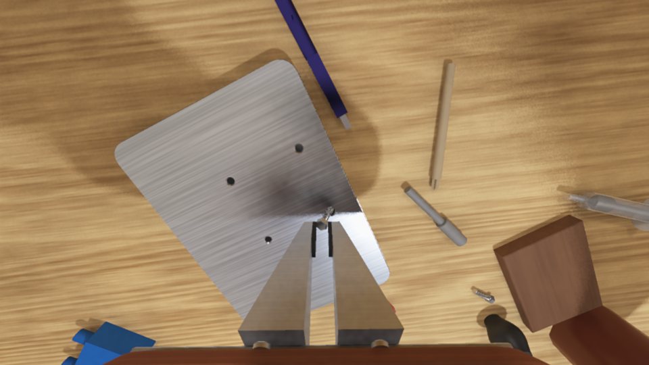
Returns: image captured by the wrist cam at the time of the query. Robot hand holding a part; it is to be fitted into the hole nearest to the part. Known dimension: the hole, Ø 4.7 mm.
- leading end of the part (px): (330,209)
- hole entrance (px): (331,212)
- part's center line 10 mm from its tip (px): (325,217)
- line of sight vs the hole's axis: 27°
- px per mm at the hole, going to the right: 1.5
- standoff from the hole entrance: 3 mm
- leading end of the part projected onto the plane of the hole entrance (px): (330,207)
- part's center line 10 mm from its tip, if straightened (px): (331,216)
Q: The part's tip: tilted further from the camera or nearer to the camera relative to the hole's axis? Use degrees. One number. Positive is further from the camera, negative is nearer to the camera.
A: -3
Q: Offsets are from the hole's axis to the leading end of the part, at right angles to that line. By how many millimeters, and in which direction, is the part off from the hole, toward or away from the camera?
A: 4 mm toward the camera
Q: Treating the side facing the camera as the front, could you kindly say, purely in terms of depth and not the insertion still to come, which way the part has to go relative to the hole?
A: Toward the back
